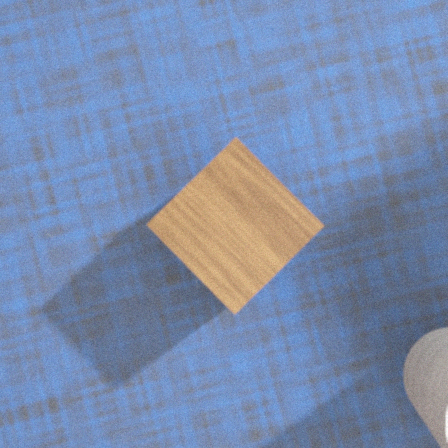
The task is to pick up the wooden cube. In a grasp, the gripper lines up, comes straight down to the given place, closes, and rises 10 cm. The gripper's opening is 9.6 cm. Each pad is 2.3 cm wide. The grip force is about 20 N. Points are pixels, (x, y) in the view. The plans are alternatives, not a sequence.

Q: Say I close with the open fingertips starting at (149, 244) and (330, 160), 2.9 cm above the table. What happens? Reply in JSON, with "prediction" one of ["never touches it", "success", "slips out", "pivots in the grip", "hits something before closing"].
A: {"prediction": "success"}

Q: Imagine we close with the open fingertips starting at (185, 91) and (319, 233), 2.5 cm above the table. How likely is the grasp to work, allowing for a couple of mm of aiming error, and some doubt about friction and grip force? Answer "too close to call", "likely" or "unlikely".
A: too close to call

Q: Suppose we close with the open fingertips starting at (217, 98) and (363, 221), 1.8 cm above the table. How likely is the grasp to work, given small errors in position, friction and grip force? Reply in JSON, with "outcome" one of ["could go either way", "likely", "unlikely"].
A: {"outcome": "unlikely"}

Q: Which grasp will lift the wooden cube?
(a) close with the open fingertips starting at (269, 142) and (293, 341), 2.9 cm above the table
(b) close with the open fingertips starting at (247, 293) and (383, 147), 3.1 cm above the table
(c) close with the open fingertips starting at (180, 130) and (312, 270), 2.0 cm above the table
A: (c)

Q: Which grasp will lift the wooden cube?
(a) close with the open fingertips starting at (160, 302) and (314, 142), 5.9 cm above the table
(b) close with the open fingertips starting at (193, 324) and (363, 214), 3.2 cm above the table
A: (b)

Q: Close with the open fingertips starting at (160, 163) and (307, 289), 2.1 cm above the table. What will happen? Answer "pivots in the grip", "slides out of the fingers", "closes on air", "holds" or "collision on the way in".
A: holds

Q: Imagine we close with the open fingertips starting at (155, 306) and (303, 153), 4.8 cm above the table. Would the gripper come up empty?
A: No.

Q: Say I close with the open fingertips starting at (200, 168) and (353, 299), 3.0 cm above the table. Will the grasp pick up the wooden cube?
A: Yes
